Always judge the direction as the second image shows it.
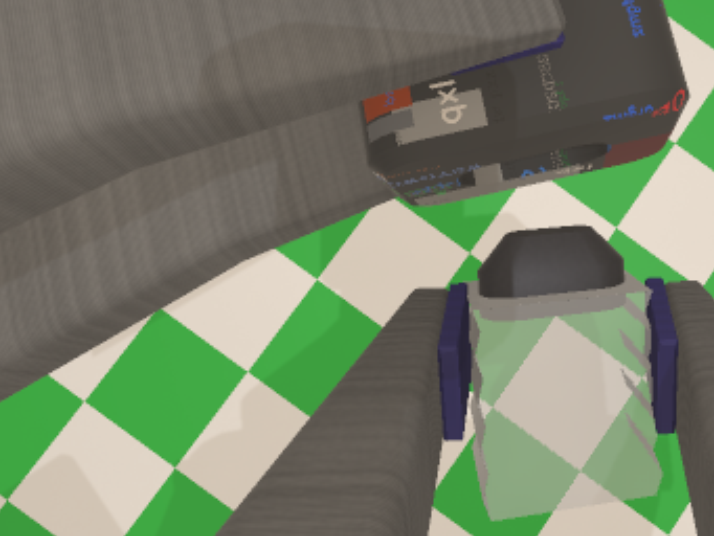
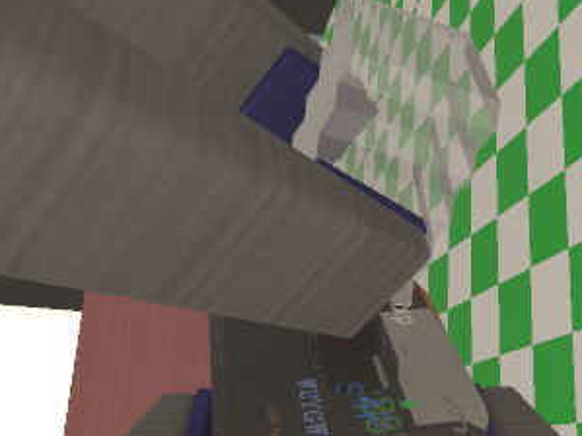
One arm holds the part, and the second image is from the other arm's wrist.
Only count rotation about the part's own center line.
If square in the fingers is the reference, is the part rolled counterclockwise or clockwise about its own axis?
clockwise
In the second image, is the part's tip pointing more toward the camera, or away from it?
away
